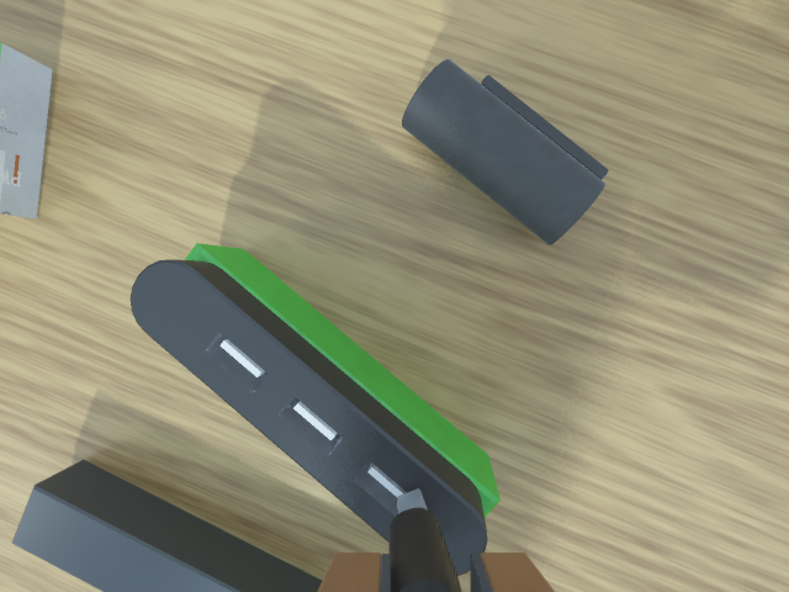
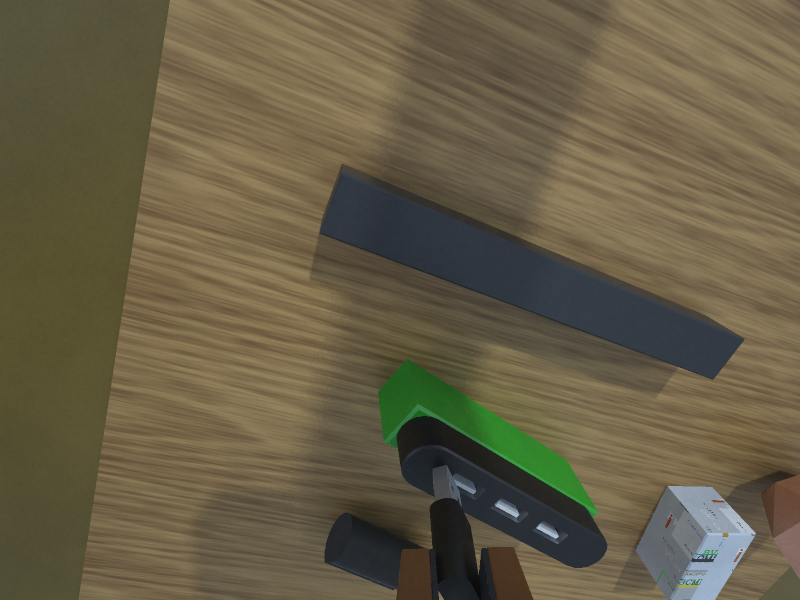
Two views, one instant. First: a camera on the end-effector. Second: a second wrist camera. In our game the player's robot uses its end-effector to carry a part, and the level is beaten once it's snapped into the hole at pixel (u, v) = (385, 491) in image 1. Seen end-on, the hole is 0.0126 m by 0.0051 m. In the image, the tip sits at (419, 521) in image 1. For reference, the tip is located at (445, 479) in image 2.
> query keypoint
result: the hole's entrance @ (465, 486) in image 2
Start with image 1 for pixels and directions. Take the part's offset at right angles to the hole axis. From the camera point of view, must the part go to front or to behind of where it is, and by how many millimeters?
To front, 4 mm
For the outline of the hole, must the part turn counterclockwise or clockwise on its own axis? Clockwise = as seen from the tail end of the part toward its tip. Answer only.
counterclockwise
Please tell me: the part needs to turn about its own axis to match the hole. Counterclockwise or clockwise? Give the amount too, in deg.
30° counterclockwise
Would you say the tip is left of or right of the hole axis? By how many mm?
7 mm right
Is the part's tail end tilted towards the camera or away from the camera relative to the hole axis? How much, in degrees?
4° towards
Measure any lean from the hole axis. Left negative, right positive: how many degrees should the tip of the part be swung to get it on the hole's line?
5°
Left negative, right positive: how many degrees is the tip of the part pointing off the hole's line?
-5°
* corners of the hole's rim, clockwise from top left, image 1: (368, 460), (419, 503), (402, 522), (352, 479)
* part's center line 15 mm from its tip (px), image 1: (424, 564)
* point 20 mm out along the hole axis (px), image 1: (370, 550)
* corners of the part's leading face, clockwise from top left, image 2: (431, 468), (446, 464), (459, 491), (445, 495)
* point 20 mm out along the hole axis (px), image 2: (484, 547)
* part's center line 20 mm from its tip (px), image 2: (453, 545)
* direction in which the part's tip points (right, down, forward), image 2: [-0.01, -0.46, 0.89]
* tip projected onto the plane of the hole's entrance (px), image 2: (444, 476)
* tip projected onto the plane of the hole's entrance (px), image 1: (419, 518)
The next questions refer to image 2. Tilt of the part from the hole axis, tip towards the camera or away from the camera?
towards
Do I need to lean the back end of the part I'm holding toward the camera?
Yes.
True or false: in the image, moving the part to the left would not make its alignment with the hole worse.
False
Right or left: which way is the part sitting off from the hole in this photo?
left
